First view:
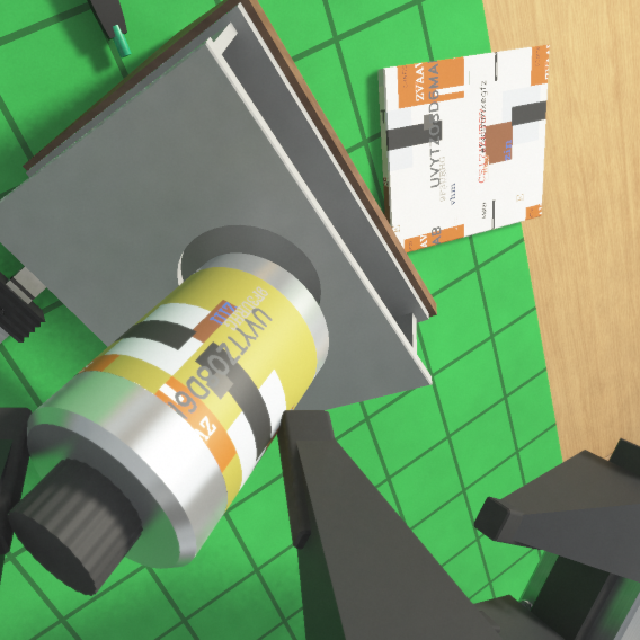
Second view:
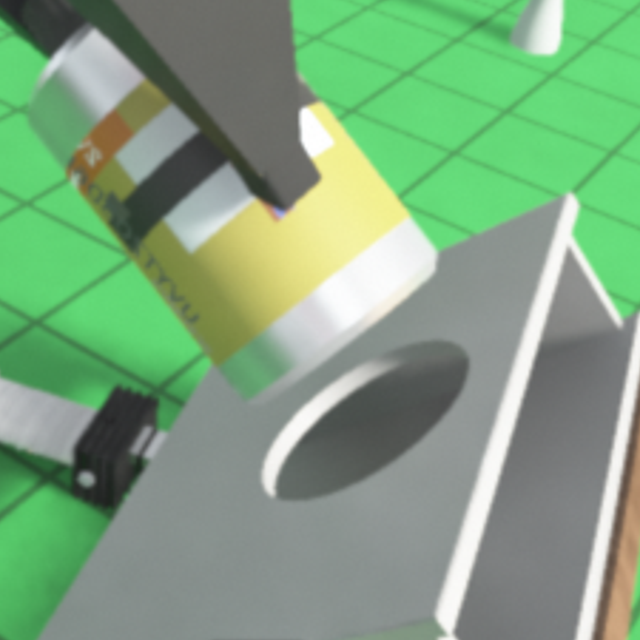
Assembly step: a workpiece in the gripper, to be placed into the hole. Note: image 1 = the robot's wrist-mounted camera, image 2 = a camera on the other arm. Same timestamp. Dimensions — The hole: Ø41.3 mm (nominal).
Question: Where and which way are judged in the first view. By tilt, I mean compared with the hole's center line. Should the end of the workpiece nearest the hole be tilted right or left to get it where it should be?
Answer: left
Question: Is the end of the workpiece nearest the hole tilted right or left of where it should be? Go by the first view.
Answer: right
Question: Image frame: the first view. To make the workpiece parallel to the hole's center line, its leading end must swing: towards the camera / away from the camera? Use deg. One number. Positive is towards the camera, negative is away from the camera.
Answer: 0
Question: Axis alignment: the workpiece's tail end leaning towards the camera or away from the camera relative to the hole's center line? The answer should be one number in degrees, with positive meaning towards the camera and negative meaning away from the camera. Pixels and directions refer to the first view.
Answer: 0
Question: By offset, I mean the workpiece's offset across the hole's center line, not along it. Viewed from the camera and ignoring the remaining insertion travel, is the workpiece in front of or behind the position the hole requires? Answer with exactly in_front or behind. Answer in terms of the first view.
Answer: in_front
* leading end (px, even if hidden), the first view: (259, 318)
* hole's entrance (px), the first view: (247, 287)
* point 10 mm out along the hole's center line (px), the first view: (239, 310)
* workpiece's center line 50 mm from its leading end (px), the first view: (136, 456)
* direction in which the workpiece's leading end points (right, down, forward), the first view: [0.52, -0.53, 0.67]
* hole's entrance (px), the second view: (362, 417)
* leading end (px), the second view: (346, 337)
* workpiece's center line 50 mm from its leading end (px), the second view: (156, 93)
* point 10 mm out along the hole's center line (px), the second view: (330, 373)
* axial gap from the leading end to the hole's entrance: 15.4 mm
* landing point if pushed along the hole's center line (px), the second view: (395, 408)
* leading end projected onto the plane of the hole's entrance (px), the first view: (270, 281)
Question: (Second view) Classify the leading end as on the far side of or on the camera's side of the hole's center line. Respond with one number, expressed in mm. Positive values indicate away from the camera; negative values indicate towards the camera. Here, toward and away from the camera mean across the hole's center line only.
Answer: -4.8
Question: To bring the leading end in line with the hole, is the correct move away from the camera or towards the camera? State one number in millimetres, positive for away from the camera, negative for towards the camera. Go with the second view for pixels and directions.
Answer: 4.8
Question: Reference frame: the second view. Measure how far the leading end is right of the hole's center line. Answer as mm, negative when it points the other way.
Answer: 5.5
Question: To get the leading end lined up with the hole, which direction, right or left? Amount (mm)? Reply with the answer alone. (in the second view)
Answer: left, 5.5 mm
